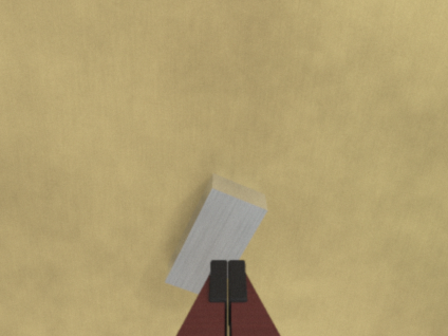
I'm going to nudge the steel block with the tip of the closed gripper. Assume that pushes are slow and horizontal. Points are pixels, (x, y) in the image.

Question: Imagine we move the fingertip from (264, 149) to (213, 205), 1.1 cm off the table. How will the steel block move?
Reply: It slides, and turns counterclockwise by about 15° (seen from above).
